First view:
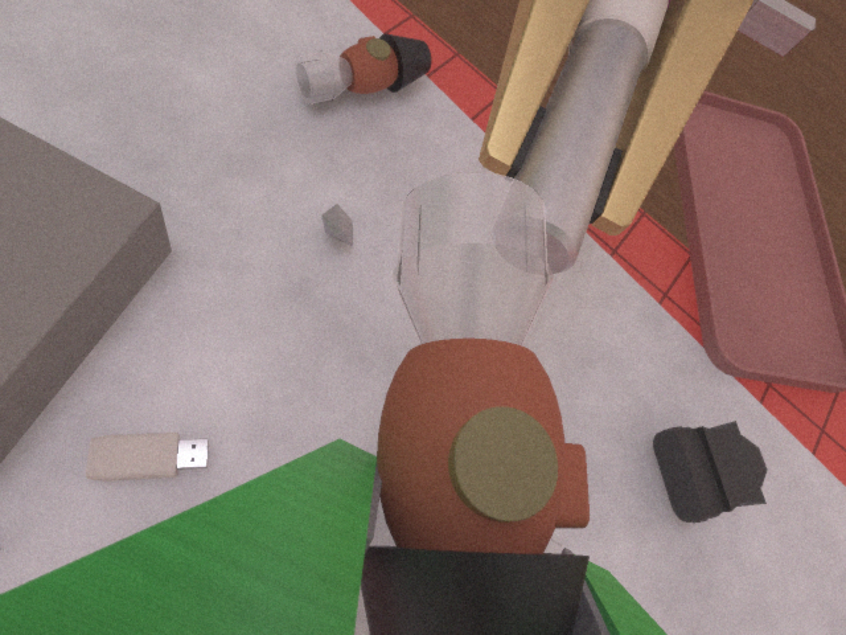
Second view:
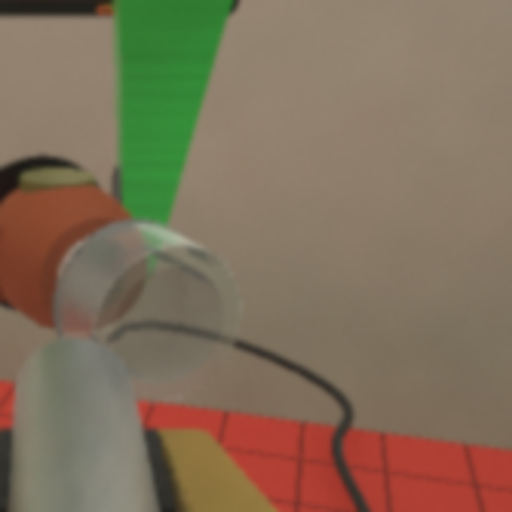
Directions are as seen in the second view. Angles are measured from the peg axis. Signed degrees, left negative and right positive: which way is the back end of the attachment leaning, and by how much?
-21°
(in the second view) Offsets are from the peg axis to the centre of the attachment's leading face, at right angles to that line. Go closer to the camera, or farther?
Farther.
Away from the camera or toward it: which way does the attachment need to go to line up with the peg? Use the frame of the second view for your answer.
away
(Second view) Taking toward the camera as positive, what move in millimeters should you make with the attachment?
-5 mm
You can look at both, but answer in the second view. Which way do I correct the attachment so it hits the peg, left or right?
left
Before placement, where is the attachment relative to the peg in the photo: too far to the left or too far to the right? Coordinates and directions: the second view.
It's too far to the right.
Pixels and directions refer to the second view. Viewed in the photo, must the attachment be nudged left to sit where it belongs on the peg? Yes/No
Yes
